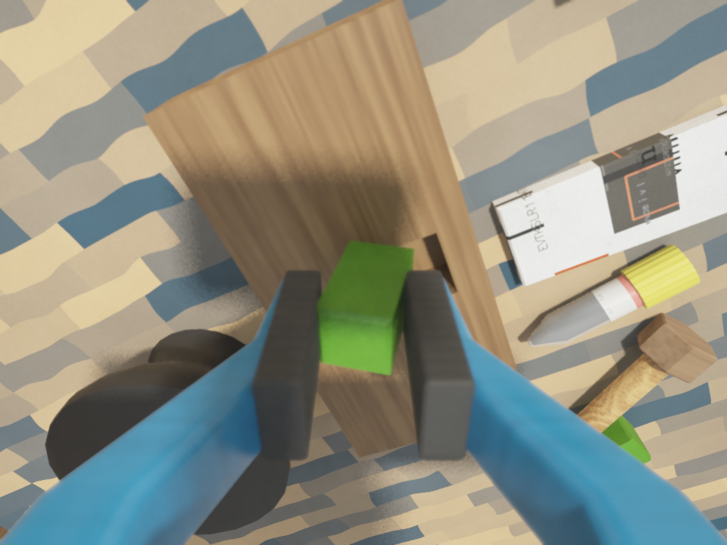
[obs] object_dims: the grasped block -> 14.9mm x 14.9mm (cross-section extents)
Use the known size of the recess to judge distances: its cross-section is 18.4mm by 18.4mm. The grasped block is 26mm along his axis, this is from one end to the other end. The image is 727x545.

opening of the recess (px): [412, 275]
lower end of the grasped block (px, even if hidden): [382, 268]
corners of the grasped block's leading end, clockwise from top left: [355, 242], [410, 249], [408, 294], [356, 286]
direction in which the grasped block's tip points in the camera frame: [0.25, -0.57, 0.78]
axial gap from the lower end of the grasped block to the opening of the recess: 4.0 mm
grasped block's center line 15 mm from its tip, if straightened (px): [385, 306]
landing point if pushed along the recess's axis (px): [381, 260]
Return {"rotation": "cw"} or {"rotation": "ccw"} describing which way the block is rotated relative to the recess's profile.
{"rotation": "cw"}
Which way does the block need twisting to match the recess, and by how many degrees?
Counterclockwise, 22°
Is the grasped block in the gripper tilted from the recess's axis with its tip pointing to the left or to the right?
right
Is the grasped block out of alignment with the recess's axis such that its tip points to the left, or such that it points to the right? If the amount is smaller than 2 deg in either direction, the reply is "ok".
right
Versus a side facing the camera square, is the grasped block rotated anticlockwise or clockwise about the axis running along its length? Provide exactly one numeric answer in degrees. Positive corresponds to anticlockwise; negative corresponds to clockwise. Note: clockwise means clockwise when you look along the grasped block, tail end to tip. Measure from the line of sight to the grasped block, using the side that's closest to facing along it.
+16
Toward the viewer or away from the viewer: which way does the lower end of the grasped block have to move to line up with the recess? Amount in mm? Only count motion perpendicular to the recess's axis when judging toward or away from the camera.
5.6 mm away
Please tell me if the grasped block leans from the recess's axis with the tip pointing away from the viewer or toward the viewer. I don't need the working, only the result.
toward
